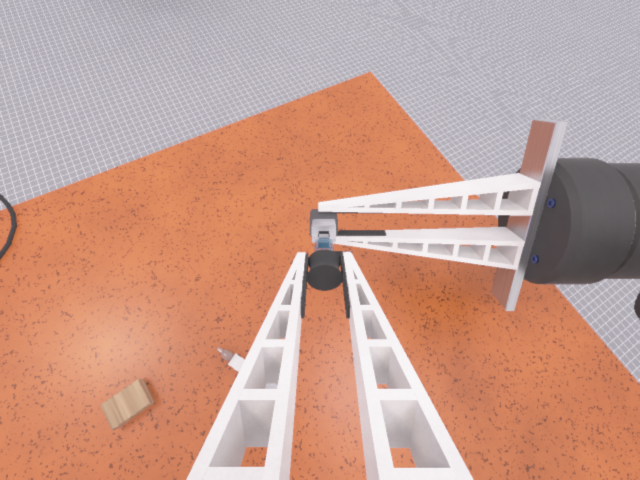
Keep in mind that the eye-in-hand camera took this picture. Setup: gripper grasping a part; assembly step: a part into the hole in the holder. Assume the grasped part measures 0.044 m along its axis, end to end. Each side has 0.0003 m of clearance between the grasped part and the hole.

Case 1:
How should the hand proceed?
It's lined up and straight, so push it straight in.
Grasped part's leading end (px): [323, 236]
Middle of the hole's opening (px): [323, 234]
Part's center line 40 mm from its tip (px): [324, 273]
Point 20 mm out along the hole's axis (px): [324, 250]
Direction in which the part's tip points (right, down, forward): [0.01, -0.40, 0.92]
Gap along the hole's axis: 3.1 mm
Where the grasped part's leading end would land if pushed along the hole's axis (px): [323, 234]
